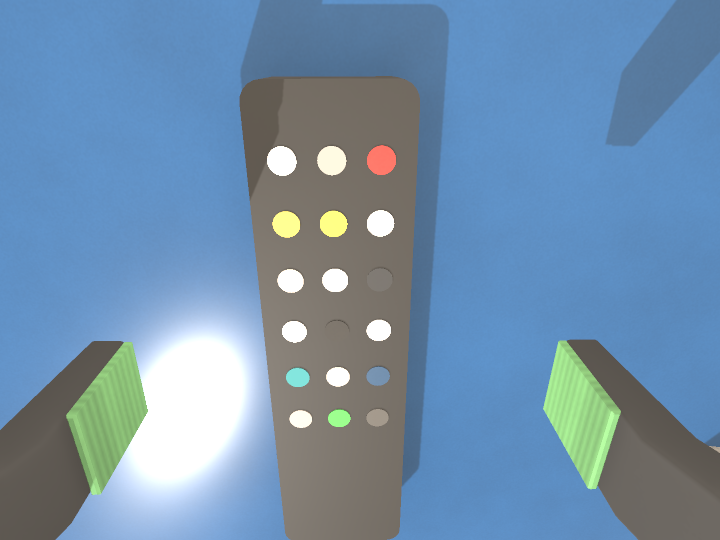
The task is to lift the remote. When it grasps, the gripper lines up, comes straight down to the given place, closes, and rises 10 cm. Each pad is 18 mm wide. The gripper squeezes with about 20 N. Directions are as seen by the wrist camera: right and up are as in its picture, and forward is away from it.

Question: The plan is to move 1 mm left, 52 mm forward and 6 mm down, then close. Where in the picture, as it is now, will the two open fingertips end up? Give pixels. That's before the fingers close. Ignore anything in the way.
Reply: (216, 358) and (480, 357)

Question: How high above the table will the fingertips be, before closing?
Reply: 6 mm

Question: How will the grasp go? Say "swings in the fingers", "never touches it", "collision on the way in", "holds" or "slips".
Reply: holds
